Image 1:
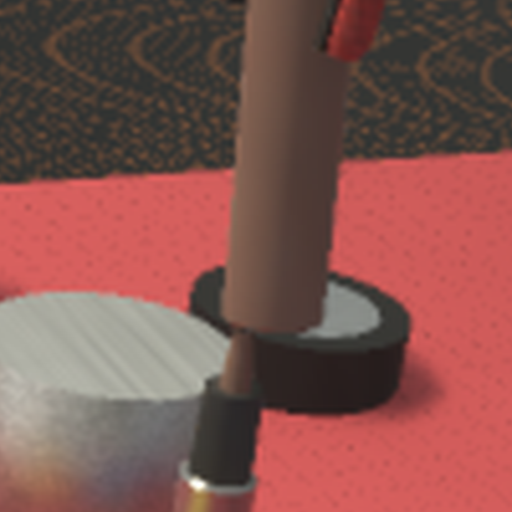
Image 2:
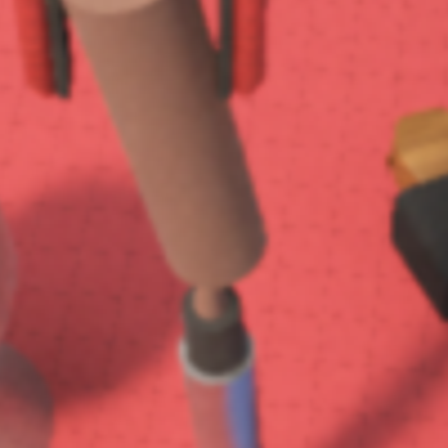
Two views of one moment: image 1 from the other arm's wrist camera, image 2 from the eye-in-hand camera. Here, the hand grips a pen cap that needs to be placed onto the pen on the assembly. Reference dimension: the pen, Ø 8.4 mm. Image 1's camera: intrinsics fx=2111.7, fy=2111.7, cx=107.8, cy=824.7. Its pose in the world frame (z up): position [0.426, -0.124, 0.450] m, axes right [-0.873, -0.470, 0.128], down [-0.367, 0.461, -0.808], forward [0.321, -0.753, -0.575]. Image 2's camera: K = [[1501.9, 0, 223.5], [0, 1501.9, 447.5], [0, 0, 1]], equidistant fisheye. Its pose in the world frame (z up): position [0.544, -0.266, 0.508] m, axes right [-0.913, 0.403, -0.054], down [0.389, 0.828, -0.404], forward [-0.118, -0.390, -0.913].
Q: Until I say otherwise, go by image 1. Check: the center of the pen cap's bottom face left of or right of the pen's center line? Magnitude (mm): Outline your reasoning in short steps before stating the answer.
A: Leading end at [272, 318], pen at [245, 328]
Gap along the axis ≈ 1.3 mm
Pushed straight on, it lands at [270, 329]
Its miss has a component of 25.3 px right
Scale that way ≈ 8.17 px/mm
Offset = 25.3 / 8.17 = 3.1 mm
Answer: 3.1 mm right
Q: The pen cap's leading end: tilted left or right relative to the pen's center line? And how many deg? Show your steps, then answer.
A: Leading end at [272, 318]
30 mm back along its center line: [297, 62]
If it were straight, that would be at [318, 70]
The difference has a component of 22.0 px left
At about 8.73 px/mm, that's 22.0 / 8.73 = 2.5 mm
Its tail end leans asin(2.5 / 30) = 5° that way, so its leading end points right
Answer: 5° right
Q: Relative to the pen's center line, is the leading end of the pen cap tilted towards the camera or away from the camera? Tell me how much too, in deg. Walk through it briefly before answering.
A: If it were straight, the pen cap would be seen about 69° from end-on
It's seen about 74° from end-on
Its tail end leans 74 - 69 = 5° away from the camera, so its leading end points towards the camera
Answer: 5° towards
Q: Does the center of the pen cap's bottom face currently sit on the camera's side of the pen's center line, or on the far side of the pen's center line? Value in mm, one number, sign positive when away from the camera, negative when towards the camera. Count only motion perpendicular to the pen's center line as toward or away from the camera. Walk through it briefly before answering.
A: Image 1: leading end at [272, 318], pen at [245, 328]
Image 2: leading end at [217, 244], pen at [207, 273]
Let g be the gap along the axis, d the offset away from image 1's camera, and s the offset to the right in image 1
s ≈ 3.1 mm
In image 1 it looks 1.7 mm out along the axis: 0.93 g + 0.37 d = 1.7
In image 2 it looks 1.6 mm across the axis (right is positive): -0.62 d + 0.78 s = 1.6
Solving: g = 1.3 mm, d = 1.3 mm
Answer: 1.3
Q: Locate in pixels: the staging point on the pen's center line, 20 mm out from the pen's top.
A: [273, 167]
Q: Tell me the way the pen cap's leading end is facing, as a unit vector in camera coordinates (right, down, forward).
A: [-0.06, 0.86, 0.50]
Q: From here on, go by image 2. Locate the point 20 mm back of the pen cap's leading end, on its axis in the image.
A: [185, 150]
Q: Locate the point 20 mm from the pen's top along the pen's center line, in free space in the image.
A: [196, 180]
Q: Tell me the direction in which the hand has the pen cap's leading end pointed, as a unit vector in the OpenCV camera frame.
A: [0.17, 0.40, 0.90]
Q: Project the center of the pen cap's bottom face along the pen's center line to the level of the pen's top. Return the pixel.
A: [218, 250]
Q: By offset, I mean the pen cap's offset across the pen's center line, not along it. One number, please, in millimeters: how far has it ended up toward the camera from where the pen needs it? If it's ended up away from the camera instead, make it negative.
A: -3.0 mm
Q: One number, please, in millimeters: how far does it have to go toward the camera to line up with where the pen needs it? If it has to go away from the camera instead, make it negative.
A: +3.0 mm
